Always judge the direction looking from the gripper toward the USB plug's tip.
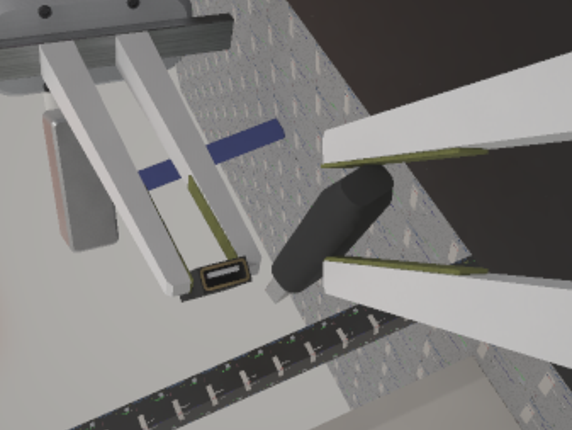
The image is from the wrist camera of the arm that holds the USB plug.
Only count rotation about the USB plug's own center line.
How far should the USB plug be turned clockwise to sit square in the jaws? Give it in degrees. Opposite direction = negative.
30.6
